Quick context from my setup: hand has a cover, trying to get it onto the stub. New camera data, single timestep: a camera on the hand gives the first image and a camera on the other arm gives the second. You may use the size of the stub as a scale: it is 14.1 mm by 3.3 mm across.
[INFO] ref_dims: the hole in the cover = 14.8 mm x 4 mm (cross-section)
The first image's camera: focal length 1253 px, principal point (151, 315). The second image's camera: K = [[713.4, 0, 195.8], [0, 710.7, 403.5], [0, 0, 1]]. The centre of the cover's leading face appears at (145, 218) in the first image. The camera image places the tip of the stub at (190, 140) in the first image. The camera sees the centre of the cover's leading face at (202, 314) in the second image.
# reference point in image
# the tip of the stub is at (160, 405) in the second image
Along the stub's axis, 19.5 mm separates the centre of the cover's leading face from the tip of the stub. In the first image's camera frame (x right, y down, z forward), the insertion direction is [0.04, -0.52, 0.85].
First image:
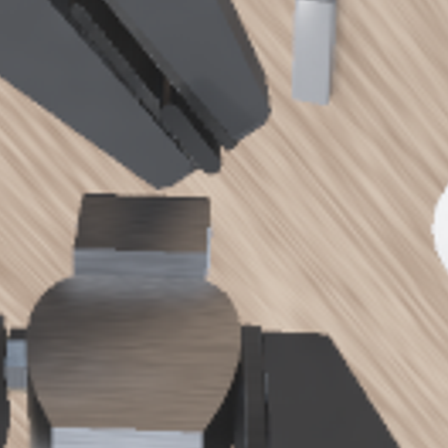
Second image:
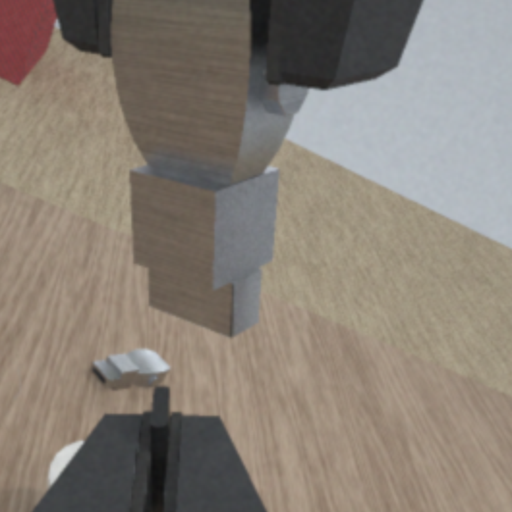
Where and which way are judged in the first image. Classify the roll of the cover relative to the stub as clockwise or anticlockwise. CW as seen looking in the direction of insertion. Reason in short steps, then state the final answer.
Across its leading end, its midline runs from (81, 216) to (209, 221)
Matched to the stub, that would run from (105, 171) to (184, 264)
So it's rolled about 51° anticlockwise
Final answer: Anticlockwise
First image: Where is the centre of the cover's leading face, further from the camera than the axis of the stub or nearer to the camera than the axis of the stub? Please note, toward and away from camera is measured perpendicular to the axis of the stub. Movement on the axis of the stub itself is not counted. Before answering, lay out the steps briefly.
The first image: leading end at (145, 218), stub at (190, 140)
The second image: leading end at (202, 314), stub at (160, 405)
Let g be the gap along the axis, d the offset away from the first image's camera, and s the offset to the right in the first image
s ≈ -6.2 mm
In the first image it looks 11.5 mm out along the axis: 0.4 g + 0.92 d + 0.04 s = 11.5
In the second image it looks 15.6 mm out along the axis: 0.83 g + 0.4 d + 0.38 s = 15.6
Solving: g = 19.6 mm, d = 4.3 mm
Final answer: Further
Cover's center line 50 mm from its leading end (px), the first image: (130, 420)
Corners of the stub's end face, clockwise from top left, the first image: (155, 112), (172, 100), (225, 166), (208, 178)
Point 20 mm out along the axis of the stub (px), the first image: (189, 195)
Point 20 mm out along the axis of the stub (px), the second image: (159, 309)
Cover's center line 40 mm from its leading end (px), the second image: (206, 61)
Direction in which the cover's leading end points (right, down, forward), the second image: [-0.01, 0.83, 0.55]
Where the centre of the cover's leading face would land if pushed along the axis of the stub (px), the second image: (200, 408)
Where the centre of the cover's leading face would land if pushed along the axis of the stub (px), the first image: (150, 163)
